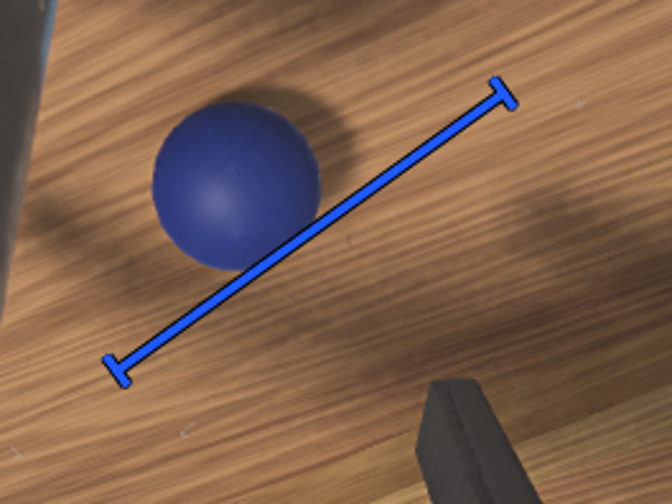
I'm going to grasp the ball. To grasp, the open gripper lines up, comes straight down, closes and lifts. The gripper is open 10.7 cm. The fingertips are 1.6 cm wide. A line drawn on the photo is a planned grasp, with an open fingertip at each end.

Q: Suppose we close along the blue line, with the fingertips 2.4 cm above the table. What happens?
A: It slips out of the fingers as they lift.
